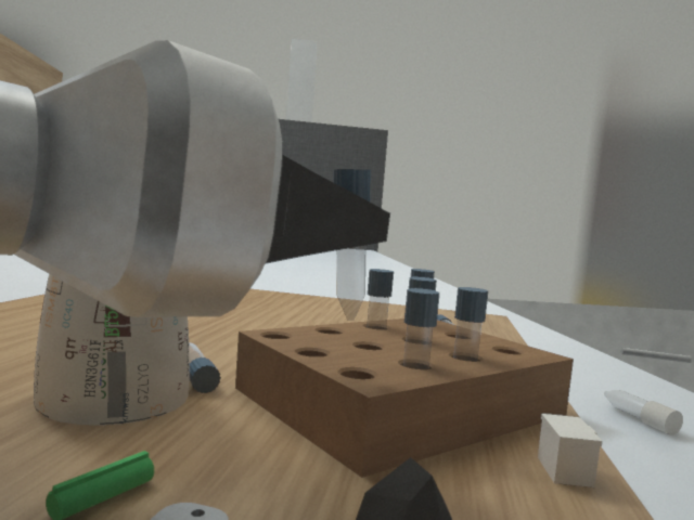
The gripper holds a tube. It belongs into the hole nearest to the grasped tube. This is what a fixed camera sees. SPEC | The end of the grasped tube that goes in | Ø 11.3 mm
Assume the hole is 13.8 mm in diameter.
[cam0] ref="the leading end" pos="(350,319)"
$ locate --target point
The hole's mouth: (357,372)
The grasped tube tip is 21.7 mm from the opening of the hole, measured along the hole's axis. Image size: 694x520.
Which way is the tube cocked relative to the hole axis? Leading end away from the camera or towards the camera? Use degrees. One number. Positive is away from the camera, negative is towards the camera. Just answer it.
3.8

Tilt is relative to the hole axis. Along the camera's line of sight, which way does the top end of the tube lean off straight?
Toward the camera

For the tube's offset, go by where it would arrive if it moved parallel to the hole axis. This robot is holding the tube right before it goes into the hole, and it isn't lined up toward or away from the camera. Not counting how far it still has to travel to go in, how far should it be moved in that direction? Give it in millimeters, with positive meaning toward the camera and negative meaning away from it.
-2 mm

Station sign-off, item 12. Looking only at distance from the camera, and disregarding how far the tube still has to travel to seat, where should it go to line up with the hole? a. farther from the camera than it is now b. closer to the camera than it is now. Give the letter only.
a

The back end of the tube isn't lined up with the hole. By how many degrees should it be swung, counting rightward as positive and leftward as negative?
+4.1°

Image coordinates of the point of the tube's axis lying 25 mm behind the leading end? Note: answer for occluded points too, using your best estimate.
(351,256)

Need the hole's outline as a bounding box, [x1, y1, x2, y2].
[340, 367, 374, 378]

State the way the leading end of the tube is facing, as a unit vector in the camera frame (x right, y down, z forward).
[-0.01, 0.99, 0.17]

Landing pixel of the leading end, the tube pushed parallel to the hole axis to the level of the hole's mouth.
(346,373)
